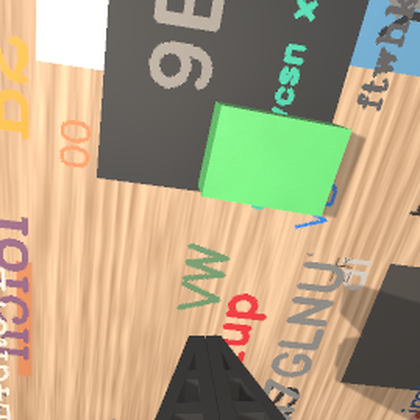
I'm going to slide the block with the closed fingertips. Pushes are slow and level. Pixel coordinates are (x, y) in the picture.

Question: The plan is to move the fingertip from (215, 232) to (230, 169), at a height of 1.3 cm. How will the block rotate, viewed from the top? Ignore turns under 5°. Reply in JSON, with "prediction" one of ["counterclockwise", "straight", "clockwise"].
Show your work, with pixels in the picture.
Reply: In the picture, it goes mostly up.
The center of mass is at (268, 159).
The push's line passes left of the center of mass.
Pushing up, left of the center of mass, turns it clockwise.
Answer: {"prediction": "clockwise"}
